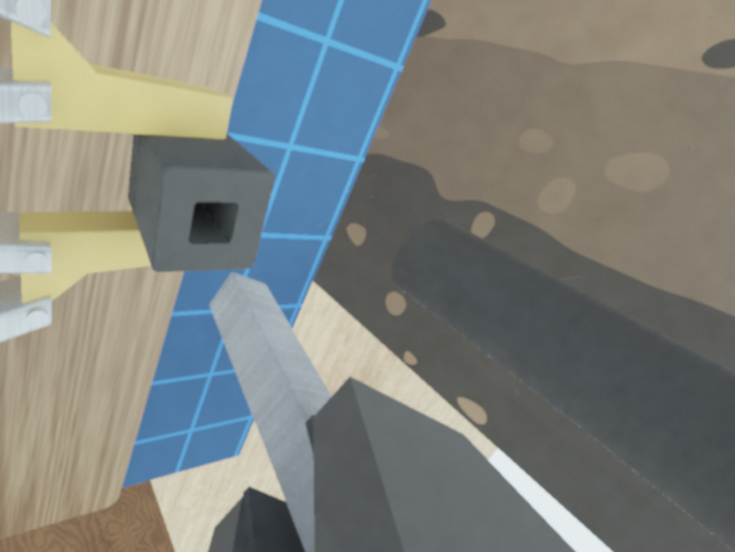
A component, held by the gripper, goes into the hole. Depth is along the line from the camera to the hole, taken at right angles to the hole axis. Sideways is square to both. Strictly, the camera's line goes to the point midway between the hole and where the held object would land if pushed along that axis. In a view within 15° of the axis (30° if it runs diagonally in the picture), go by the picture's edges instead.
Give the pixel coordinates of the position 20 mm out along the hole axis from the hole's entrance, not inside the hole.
(253, 283)
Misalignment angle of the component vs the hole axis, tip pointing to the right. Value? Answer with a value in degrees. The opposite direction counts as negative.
+3
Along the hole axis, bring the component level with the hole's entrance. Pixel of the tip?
(217, 259)
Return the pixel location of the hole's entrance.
(213, 223)
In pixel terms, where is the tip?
(237, 294)
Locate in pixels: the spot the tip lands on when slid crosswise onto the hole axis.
(234, 255)
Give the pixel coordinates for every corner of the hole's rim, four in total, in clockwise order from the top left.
(194, 201), (239, 202), (231, 243), (187, 244)
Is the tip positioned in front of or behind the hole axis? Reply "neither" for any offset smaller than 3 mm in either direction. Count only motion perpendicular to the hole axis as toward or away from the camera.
behind
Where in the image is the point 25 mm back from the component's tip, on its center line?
(295, 413)
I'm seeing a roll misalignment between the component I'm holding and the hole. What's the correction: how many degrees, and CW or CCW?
21° CCW
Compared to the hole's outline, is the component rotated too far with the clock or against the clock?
with
